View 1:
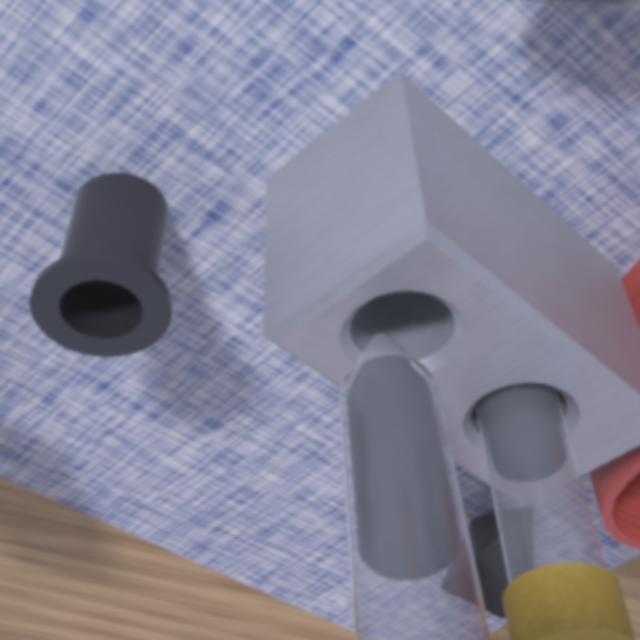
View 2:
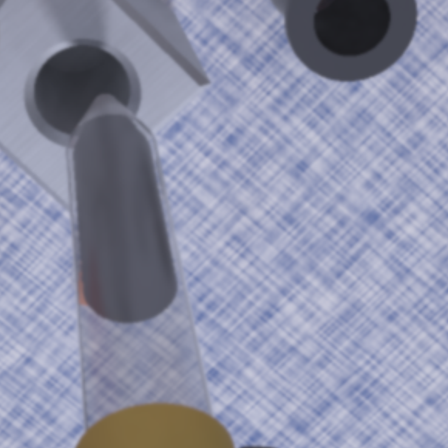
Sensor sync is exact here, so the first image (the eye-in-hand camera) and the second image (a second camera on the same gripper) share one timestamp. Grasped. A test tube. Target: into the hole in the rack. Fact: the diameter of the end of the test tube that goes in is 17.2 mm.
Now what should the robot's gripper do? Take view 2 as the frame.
Swing the test tube's back end 13° nearer to the camera, pivoting on its tip. Move the test tube 4.2 mm to the left and 1.5 mm nearer to the camera. Then slide it straight in.
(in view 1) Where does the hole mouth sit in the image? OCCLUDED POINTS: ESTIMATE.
(403,335)
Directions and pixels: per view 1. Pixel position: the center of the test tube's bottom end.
(381,343)
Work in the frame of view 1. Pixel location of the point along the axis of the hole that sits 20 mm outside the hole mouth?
(414,422)
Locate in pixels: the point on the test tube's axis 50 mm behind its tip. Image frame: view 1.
(410,552)
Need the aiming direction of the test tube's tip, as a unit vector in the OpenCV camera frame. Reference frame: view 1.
[-0.02, -0.41, 0.91]
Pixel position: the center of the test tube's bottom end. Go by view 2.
(104,102)
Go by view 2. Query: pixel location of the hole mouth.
(82,94)
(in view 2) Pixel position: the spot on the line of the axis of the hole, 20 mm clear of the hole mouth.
(88,137)
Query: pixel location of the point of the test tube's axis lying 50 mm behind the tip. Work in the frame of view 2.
(131,297)
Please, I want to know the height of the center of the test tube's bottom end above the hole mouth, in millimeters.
2.4 mm
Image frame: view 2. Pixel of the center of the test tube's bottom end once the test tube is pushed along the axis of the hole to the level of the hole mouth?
(103,98)
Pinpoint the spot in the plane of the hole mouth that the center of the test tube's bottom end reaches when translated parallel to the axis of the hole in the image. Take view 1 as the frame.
(380,333)
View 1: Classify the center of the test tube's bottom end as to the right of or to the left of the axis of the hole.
Left
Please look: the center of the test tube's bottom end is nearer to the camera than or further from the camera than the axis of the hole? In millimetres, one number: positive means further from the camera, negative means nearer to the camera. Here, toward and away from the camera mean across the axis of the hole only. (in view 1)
-1.3
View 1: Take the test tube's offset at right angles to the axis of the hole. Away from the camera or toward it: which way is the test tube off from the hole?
toward
